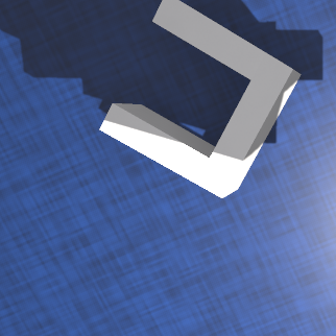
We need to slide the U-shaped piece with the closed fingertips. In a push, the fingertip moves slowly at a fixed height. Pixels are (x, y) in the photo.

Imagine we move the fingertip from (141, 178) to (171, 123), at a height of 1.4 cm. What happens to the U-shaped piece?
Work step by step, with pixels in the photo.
In the photo, it goes mostly up.
The center of mass is at (216, 107).
The push's line passes left of the center of mass.
Pushing up, left of the center of mass, turns it clockwise.
Answer: It slides, and turns clockwise by about 10° (seen from above).
